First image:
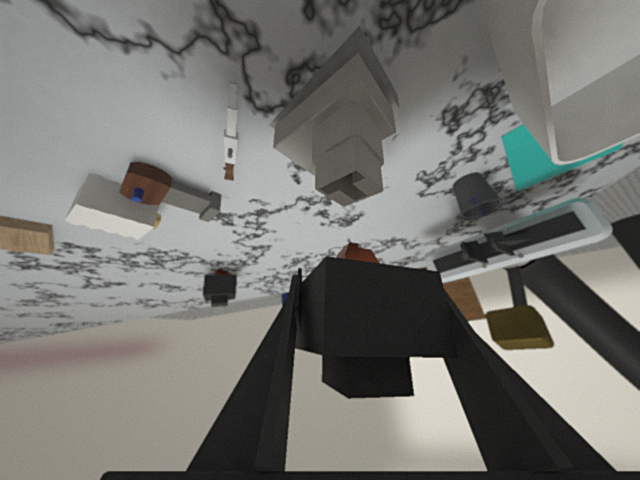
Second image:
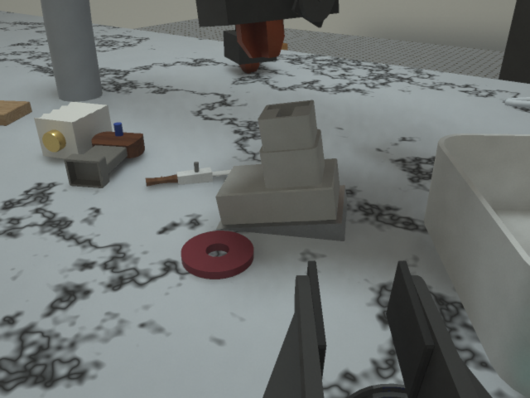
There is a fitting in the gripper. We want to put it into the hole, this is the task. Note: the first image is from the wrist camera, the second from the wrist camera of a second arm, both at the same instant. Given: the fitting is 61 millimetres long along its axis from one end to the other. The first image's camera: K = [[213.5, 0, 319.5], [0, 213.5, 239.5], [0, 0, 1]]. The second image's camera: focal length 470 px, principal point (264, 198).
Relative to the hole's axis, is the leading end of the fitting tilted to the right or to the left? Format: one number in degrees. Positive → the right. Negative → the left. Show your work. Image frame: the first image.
Leading end at (356, 249)
50 mm back along its center line: (361, 357)
If it were straight, that would be at (362, 356)
The difference has a component of 1.8 px to the left
At about 2.34 px/mm, that's 1.8 / 2.34 = 0.8 mm
Its back end leans asin(0.8 / 50) = 1° that way, so its leading end points to the right
Answer: 1
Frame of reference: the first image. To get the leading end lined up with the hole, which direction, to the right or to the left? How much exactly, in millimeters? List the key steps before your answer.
Leading end at (356, 249), hole at (349, 189)
Gap along the axis ≈ 29.8 mm
Pushed straight in, it lands at (353, 198)
Its miss has a component of 3.6 px to the right
Scale that way ≈ 1.85 px/mm
Offset = 3.6 / 1.85 = 1.9 mm
Answer: 1.9 mm left
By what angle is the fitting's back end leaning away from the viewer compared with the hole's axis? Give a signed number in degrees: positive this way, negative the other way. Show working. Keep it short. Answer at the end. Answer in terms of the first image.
If it were straight, the fitting would be seen about 74° from end-on
It's seen about 67° from end-on
Its back end leans 74 - 67 = 7° toward the viewer, so its leading end points away from the viewer
Answer: -7
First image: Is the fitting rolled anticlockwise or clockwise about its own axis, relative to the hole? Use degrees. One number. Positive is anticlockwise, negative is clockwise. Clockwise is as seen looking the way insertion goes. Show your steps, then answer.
Across its leading end, its midline runs from (343, 247) to (368, 250)
Matched to the hole, that would run from (348, 244) to (363, 253)
So it's rolled about 33° anticlockwise
Answer: 33
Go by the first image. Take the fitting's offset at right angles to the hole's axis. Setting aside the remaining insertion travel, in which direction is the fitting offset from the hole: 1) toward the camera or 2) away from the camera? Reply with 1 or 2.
2
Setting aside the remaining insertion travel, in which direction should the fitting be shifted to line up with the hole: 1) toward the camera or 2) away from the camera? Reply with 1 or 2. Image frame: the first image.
1
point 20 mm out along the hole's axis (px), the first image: (351, 224)
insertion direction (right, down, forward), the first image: [0.00, -0.94, 0.33]
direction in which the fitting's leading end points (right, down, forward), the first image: [0.03, -0.91, 0.42]
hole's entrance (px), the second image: (286, 109)
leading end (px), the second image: (268, 56)
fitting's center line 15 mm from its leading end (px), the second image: (265, 23)
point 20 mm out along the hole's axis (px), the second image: (281, 71)
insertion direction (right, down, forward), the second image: [0.16, 0.88, 0.44]
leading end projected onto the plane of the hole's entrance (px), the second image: (277, 115)
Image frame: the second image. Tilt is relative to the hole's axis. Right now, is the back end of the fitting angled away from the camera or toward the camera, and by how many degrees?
Away from the camera, 5 degrees
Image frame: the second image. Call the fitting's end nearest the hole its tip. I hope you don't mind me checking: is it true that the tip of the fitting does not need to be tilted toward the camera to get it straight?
Yes
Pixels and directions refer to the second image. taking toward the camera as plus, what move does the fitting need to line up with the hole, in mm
-8.5 mm
